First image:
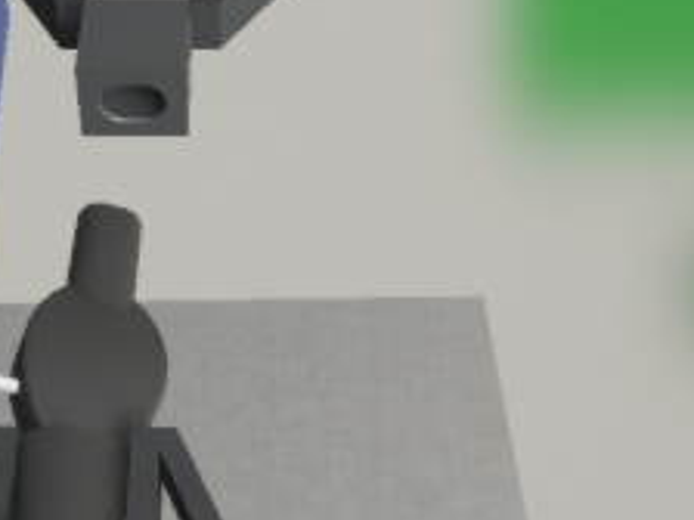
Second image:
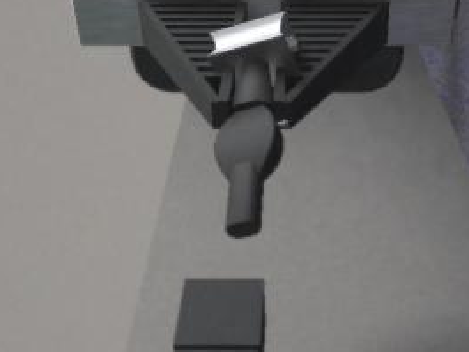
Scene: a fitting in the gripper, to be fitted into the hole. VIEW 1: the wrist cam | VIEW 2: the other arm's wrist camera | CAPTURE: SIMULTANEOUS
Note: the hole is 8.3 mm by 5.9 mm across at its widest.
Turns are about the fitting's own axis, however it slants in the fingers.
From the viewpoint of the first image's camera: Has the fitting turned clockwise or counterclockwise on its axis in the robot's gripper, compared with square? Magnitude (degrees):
clockwise, 19.0°

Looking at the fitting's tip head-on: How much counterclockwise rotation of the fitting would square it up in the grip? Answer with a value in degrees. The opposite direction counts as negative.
-19.0

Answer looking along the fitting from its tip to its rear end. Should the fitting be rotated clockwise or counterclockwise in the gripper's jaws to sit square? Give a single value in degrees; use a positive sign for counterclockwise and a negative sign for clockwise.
-19.0

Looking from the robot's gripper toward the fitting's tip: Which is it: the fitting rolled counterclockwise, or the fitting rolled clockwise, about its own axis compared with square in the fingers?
clockwise

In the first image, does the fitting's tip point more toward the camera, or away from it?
away
